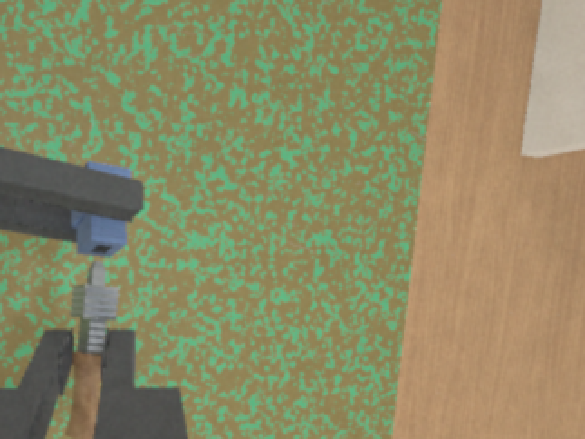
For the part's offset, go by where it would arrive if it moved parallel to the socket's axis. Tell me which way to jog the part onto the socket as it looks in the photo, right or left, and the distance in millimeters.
Right, 1.2 millimeters
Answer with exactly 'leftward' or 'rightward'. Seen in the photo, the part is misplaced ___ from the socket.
leftward
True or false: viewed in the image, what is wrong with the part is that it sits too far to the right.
False
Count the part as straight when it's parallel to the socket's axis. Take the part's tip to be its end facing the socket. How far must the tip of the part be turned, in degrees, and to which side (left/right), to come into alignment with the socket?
6 degrees, left
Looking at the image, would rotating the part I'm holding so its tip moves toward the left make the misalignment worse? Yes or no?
No
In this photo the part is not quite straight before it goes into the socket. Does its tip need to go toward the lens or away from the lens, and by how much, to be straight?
Away from the lens, 10°
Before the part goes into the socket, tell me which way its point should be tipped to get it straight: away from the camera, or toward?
Away
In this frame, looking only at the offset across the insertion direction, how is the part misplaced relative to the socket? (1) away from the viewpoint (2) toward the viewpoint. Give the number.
1
